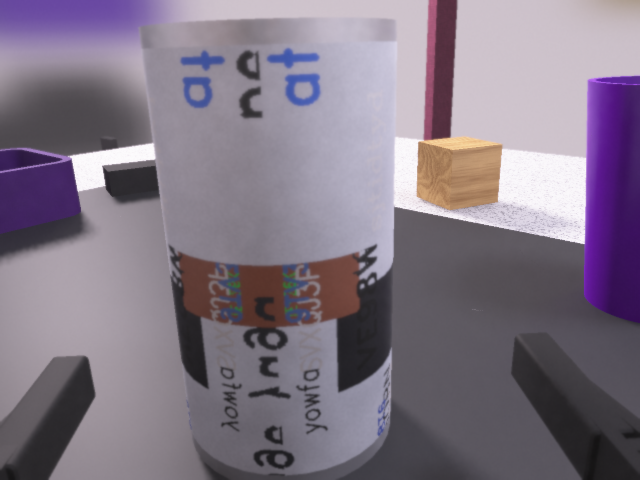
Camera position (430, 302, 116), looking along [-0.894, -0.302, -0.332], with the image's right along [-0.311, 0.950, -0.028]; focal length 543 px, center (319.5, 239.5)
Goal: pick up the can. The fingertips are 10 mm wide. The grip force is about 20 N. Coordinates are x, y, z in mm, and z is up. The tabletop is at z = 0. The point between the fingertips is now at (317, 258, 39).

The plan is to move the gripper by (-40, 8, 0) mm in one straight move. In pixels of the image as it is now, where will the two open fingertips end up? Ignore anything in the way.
(202, 310) and (539, 294)

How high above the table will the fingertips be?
39 mm

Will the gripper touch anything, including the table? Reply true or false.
true
